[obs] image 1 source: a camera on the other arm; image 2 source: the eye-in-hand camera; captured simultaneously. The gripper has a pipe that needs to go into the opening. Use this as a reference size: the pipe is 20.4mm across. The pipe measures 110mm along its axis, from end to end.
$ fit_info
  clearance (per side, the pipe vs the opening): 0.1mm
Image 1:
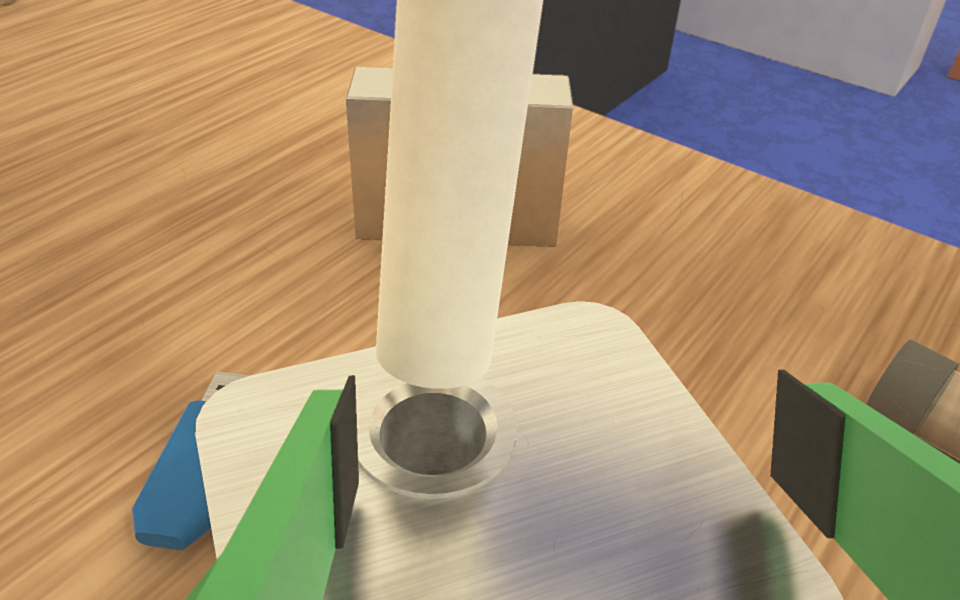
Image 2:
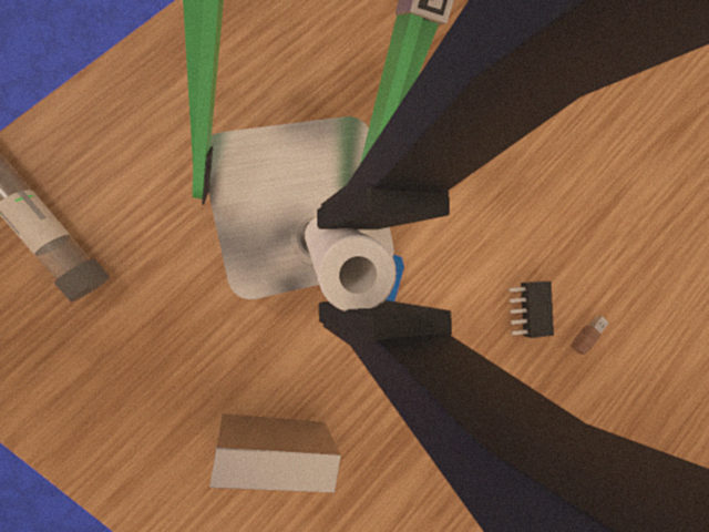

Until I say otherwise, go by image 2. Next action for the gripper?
Swing the pipe's back end 6 deg to the right and 9 deg toward the top of the picture, pivoting on its tip. Then push it straight in.
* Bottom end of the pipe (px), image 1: (433, 353)
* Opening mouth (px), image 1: (433, 425)
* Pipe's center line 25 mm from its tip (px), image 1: (446, 226)
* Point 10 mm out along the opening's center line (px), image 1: (433, 389)
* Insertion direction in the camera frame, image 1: [-0.04, 0.76, 0.65]
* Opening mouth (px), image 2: (318, 237)
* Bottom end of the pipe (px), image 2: (325, 235)
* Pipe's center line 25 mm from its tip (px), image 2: (329, 240)
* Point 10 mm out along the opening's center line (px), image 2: (321, 236)
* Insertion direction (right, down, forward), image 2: [-0.25, 0.00, 0.97]
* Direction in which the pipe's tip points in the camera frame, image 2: [-0.15, -0.17, 0.98]
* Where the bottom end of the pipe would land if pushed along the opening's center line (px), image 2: (318, 237)
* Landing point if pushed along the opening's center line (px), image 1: (433, 425)
